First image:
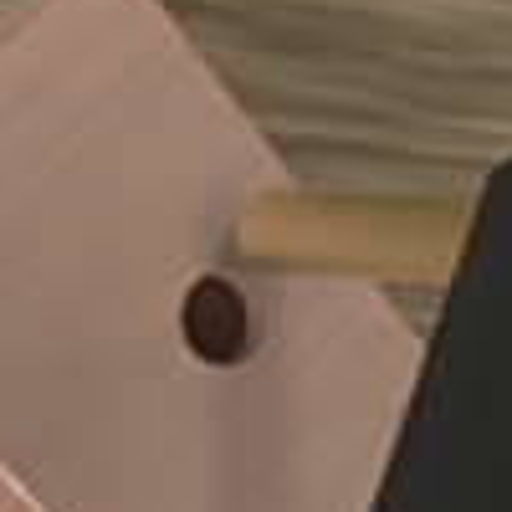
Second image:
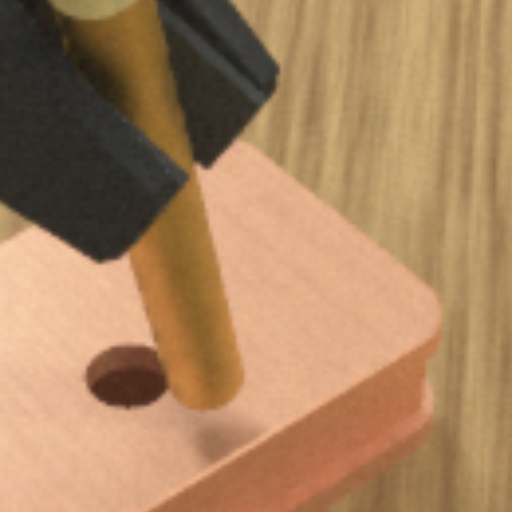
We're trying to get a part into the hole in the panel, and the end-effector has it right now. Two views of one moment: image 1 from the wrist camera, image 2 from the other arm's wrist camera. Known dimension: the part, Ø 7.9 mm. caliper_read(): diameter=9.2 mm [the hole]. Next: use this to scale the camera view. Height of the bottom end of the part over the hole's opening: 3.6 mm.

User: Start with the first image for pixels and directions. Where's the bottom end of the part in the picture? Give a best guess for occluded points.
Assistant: x=270, y=231
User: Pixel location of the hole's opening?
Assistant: x=224, y=318
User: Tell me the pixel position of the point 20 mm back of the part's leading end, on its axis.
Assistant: x=419, y=240
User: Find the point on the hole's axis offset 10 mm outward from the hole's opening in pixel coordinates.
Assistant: x=276, y=313
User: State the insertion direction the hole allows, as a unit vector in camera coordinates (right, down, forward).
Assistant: [-0.64, 0.10, 0.76]
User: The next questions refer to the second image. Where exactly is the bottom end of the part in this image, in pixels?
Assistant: x=205, y=377
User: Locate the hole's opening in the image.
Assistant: x=129, y=375
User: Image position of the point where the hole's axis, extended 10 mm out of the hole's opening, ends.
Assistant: x=125, y=307
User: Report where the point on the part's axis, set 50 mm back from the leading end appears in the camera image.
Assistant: x=119, y=60
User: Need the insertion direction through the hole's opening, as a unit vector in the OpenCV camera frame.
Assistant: [0.05, 0.69, 0.72]
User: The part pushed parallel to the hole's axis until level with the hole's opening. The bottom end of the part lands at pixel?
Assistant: x=206, y=400
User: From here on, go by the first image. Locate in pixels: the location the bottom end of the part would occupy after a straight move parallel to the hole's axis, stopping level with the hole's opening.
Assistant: x=251, y=234
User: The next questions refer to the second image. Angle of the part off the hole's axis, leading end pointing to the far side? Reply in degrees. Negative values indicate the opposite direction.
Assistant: +11
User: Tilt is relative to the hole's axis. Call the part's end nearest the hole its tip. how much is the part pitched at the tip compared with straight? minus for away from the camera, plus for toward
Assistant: -11°
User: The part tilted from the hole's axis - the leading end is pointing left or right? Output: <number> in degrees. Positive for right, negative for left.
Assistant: +8
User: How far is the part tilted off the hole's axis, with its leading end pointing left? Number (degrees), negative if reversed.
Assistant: -8
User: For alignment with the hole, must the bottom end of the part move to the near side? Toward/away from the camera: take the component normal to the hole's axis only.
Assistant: No
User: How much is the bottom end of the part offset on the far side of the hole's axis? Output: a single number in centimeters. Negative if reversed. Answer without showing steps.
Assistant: -0.4
